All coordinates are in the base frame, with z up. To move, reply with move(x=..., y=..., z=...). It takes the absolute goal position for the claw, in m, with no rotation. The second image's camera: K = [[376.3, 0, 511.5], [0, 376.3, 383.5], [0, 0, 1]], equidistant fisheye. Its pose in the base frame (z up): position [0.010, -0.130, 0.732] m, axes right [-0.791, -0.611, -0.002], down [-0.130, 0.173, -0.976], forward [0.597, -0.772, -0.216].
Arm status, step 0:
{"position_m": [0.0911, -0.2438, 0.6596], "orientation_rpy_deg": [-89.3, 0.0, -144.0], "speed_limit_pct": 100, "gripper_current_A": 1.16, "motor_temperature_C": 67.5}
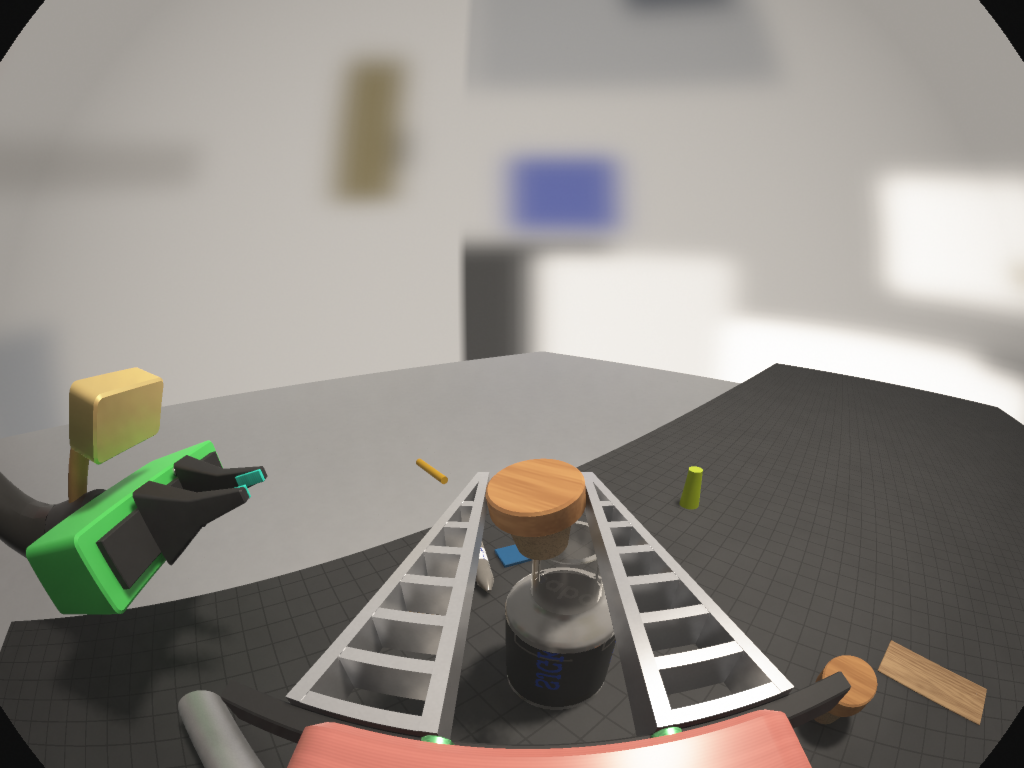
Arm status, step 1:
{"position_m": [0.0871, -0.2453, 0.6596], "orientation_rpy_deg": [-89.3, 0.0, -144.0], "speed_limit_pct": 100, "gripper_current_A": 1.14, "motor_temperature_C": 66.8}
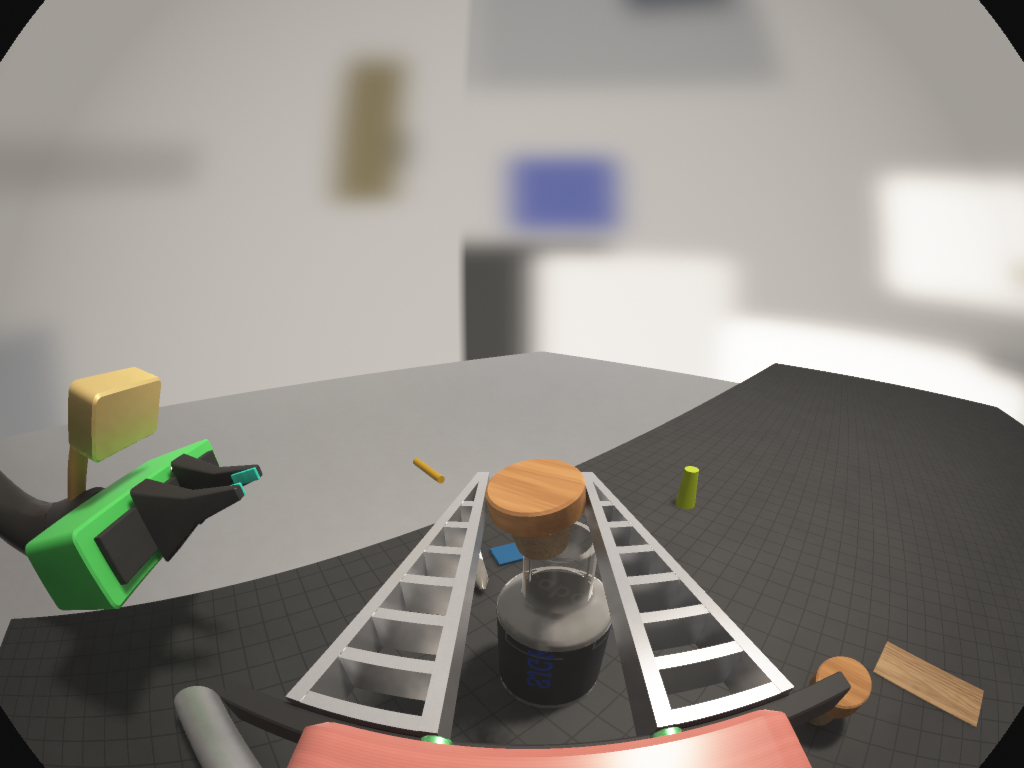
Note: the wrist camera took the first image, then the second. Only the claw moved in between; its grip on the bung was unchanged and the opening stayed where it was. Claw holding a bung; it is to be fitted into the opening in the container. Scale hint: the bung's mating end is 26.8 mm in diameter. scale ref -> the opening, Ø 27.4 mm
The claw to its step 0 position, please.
move(x=0.0911, y=-0.2438, z=0.6596)
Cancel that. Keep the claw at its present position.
move(x=0.0871, y=-0.2453, z=0.6596)
